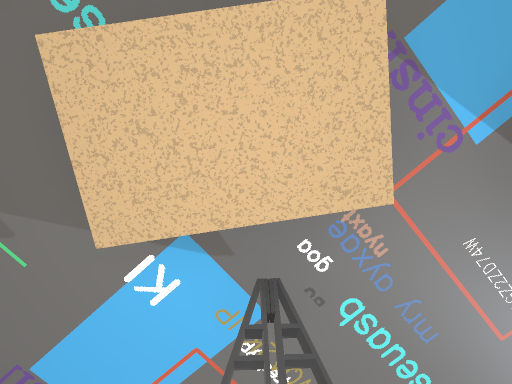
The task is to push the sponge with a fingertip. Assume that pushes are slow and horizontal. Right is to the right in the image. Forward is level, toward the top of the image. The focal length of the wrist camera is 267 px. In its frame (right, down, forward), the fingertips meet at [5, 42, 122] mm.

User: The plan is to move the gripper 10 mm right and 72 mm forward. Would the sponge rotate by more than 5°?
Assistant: Yes

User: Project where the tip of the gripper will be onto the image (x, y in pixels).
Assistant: [293, 121]

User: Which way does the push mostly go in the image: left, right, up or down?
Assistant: up

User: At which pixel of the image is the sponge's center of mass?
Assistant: [232, 128]
